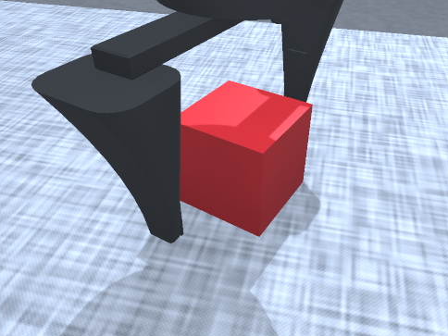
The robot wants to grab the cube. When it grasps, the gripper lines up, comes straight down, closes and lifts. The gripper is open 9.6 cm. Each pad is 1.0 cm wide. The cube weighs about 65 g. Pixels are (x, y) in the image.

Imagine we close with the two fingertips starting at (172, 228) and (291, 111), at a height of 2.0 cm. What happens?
It's held firmly, and lifts cleanly.
